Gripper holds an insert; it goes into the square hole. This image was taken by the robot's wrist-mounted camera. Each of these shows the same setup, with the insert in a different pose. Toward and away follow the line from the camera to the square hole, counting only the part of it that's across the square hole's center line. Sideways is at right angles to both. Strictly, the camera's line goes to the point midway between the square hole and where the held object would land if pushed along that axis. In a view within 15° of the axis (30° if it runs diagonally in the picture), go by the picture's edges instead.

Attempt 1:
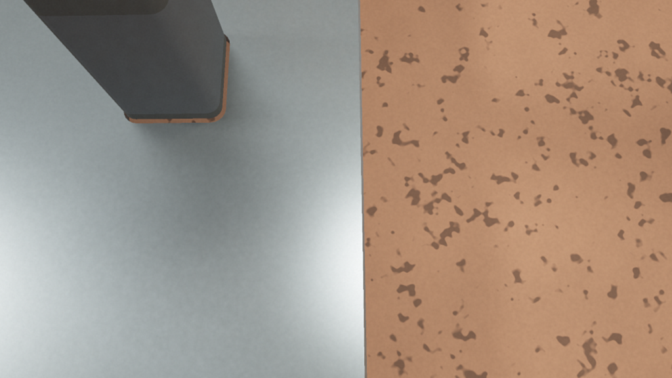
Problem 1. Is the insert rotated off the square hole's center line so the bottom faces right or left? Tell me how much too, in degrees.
0 degrees
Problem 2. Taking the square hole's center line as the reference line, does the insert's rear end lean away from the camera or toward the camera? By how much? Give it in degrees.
0 degrees
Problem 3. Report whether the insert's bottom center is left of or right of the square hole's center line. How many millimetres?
0 mm
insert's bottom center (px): (176, 74)
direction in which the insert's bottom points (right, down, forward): [0.02, 0.30, 0.95]

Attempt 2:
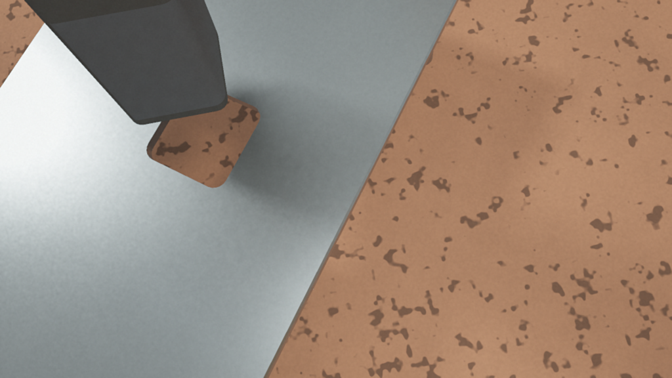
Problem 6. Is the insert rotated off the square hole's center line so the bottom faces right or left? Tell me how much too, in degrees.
left, 5 degrees
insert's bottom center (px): (175, 74)
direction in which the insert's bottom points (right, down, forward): [0.02, 0.30, 0.95]

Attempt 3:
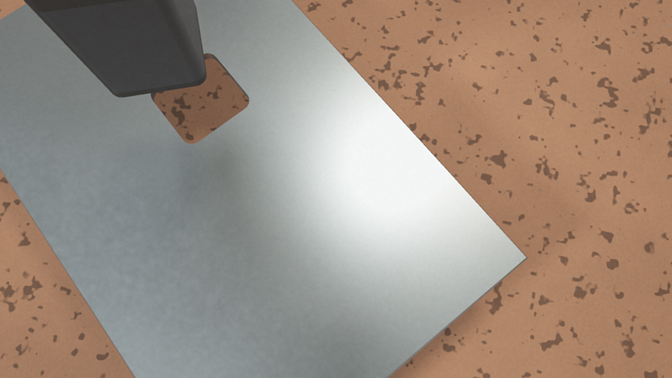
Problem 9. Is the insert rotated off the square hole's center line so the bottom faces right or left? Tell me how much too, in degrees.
left, 1 degree
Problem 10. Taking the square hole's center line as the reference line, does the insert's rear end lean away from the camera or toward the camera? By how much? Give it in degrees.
toward, 8 degrees
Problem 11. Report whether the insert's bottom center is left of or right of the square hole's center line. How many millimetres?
left, 3 mm
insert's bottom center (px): (153, 47)
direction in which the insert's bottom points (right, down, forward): [-0.06, 0.19, 0.98]

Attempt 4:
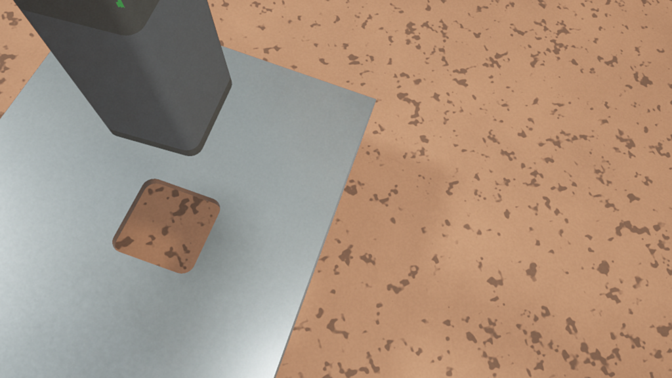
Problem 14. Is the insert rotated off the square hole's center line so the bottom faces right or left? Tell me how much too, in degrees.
right, 7 degrees
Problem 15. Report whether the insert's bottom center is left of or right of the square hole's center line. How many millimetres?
right, 8 mm
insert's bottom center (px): (172, 104)
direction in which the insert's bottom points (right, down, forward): [0.01, 0.42, 0.91]

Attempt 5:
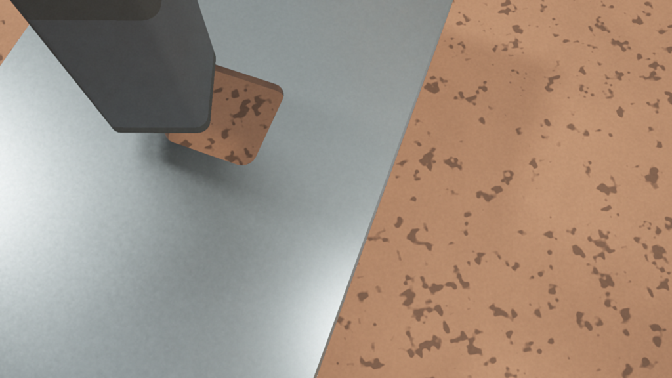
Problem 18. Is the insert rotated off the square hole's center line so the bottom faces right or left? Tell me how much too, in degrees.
0 degrees
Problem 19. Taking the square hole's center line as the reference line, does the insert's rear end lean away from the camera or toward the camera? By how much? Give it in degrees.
toward, 1 degree
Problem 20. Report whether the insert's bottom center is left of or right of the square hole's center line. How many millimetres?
left, 8 mm
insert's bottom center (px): (164, 89)
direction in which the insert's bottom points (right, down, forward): [-0.01, 0.36, 0.93]

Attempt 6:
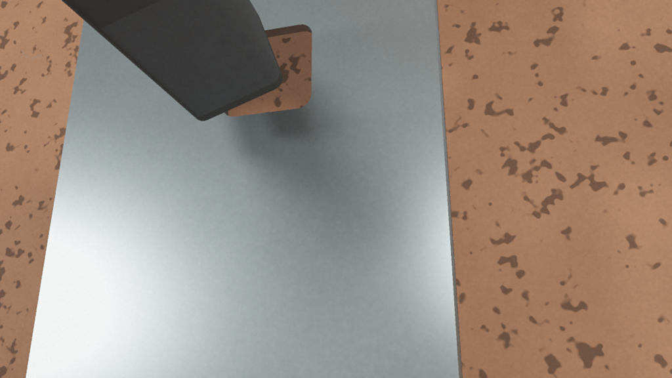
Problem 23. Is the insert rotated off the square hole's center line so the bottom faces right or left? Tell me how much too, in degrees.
left, 2 degrees
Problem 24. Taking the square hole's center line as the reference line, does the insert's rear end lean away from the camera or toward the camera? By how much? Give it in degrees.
toward, 4 degrees
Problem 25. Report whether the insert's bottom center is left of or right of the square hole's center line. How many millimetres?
left, 5 mm
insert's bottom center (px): (226, 64)
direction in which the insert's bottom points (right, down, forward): [0.19, 0.26, 0.95]

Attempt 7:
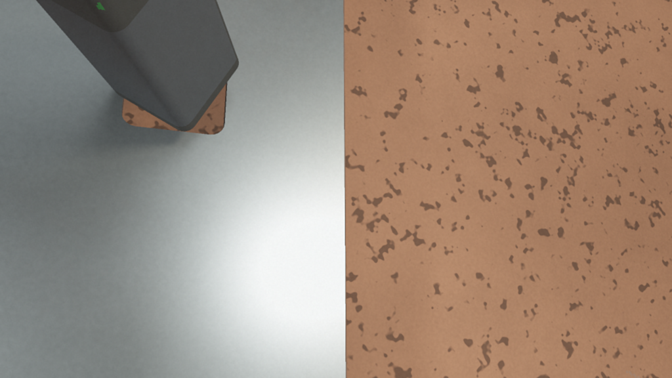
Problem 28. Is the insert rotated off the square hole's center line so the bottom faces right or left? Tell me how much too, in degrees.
right, 19 degrees
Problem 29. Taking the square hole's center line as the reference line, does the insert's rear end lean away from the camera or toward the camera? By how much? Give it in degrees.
0 degrees
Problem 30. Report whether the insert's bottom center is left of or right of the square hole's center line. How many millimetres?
0 mm
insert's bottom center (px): (177, 74)
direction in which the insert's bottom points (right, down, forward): [0.02, 0.30, 0.95]
